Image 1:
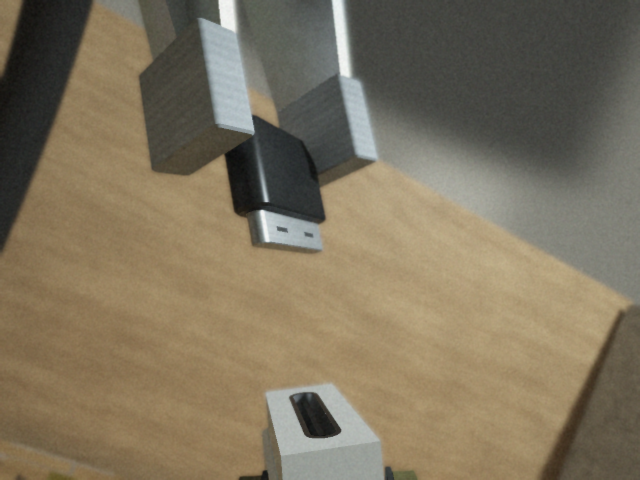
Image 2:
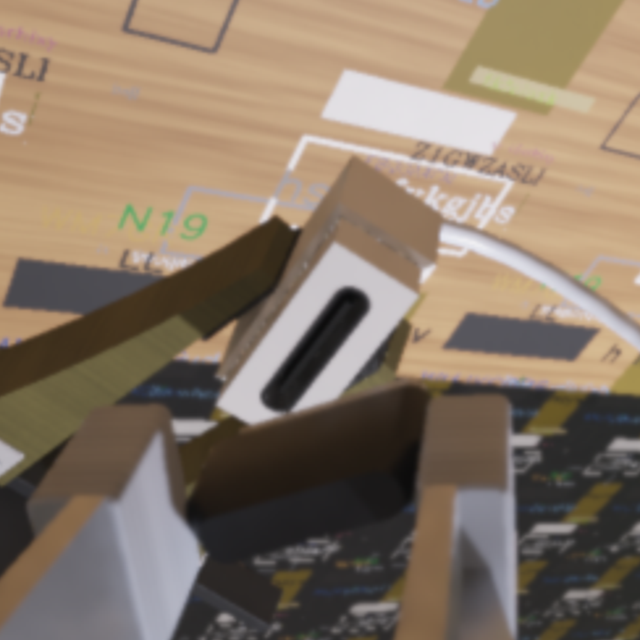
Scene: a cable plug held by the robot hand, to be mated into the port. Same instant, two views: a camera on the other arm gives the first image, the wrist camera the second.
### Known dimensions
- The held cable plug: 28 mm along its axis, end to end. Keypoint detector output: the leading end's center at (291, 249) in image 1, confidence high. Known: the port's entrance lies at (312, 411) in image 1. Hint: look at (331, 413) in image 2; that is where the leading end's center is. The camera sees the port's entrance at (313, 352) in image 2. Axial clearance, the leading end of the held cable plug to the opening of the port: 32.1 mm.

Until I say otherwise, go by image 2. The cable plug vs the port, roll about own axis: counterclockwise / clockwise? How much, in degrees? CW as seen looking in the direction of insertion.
35 deg clockwise
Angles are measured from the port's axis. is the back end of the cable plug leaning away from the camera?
no
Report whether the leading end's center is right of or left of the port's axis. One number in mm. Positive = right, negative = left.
4.8
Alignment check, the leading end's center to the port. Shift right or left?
Left
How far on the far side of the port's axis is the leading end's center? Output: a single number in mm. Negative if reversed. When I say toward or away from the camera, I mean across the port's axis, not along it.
-13.7
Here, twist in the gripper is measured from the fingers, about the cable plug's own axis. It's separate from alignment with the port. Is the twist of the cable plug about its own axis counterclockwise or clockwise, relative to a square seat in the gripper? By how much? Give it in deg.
16 deg counterclockwise
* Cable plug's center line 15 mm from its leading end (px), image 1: (279, 186)
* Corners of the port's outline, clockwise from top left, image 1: (292, 395), (312, 392), (337, 433), (311, 437)
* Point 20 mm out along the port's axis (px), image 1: (303, 308)
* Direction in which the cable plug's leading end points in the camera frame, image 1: [0.19, 0.96, -0.19]
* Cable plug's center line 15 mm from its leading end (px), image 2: (316, 465)
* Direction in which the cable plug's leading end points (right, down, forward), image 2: [-0.01, -0.50, 0.86]
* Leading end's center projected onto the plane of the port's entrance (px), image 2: (360, 293)
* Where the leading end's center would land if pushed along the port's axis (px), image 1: (302, 393)
